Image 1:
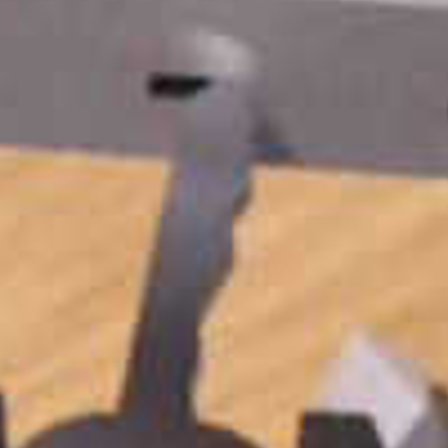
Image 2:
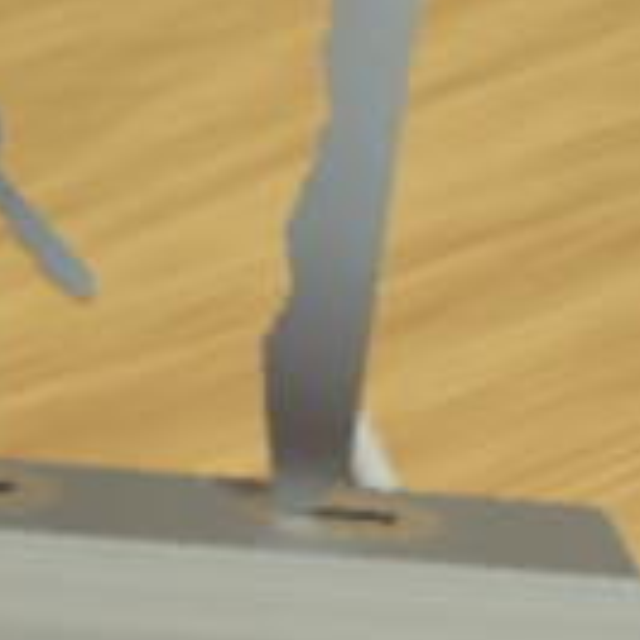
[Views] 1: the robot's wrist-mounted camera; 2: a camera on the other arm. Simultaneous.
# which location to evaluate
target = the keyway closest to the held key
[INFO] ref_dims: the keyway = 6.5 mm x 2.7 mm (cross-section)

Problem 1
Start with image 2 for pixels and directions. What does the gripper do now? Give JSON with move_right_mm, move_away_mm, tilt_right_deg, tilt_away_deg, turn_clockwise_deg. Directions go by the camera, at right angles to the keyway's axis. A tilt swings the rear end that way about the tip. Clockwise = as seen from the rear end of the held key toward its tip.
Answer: {"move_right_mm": 2.9, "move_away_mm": 0.3, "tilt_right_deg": -3, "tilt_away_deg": 3, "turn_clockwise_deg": 0}
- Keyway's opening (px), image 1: (192, 88)
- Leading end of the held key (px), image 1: (231, 91)
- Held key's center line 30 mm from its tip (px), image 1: (166, 409)
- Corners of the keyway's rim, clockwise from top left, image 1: (147, 72), (235, 78), (236, 104), (149, 97)
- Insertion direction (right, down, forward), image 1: [0.03, -0.87, 0.49]
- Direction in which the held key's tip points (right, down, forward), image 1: [0.09, -0.84, 0.53]
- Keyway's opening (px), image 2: (341, 514)
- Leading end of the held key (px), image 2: (291, 507)
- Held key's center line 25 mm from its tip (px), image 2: (353, 65)
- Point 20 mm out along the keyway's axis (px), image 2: (371, 164)
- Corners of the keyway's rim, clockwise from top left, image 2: (286, 505), (394, 513), (396, 524), (286, 515)
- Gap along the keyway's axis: 0.3 mm
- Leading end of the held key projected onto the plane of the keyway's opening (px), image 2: (291, 511)
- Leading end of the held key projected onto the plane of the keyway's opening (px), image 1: (231, 88)
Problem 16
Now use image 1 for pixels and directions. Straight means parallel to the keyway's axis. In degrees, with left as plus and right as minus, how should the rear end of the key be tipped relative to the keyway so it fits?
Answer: -4°
